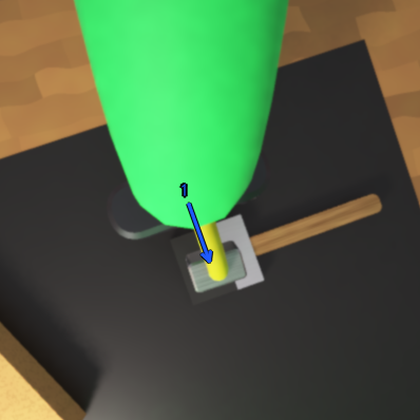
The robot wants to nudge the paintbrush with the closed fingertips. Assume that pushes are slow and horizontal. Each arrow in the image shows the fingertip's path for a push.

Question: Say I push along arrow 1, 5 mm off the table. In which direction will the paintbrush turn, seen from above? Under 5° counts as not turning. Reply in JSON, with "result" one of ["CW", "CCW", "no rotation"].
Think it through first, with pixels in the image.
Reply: The push goes from [188, 204] to [209, 260].
In the image, it goes mostly down.
The center of mass is at [251, 247].
The push's line passes left of the center of mass.
Pushing down, left of the center of mass, turns it counterclockwise.
Answer: {"result": "CCW"}
